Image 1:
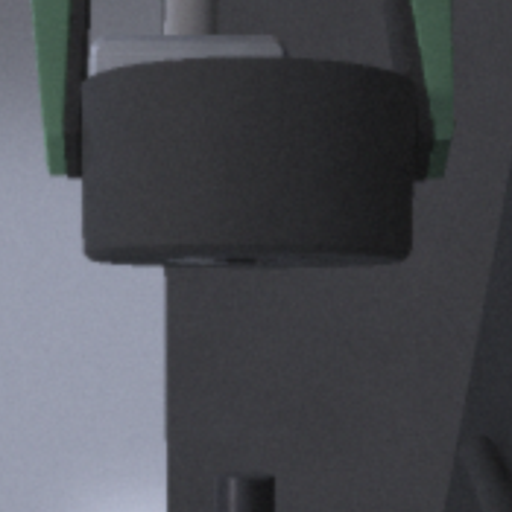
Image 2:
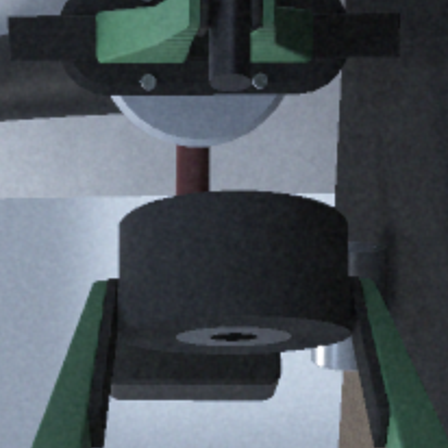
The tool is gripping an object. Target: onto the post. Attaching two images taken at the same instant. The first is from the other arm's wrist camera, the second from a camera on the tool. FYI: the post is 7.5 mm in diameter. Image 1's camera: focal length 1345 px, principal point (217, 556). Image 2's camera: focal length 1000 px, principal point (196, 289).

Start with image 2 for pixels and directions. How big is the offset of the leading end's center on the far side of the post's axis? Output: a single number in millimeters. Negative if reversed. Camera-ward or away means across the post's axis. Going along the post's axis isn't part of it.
0.0
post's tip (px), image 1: (244, 475)
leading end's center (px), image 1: (246, 261)
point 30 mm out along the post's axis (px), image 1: (246, 228)
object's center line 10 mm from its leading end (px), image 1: (247, 176)
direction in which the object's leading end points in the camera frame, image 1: [0.00, 0.99, 0.16]
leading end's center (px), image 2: (232, 223)
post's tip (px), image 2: (230, 82)
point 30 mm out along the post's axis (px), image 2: (232, 245)
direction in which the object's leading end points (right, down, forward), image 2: [0.00, -0.98, 0.21]
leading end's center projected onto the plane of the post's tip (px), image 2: (230, 82)
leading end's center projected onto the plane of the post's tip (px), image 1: (244, 475)
